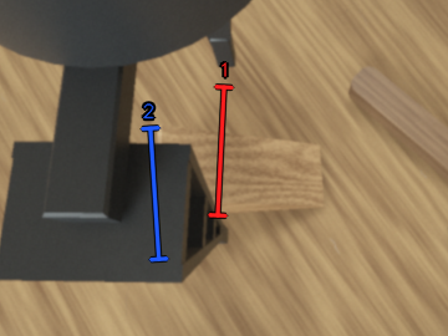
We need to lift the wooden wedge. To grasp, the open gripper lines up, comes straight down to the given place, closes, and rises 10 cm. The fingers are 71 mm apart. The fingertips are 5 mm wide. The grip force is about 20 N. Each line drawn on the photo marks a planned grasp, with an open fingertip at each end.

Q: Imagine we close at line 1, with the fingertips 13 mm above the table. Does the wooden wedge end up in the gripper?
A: Yes.
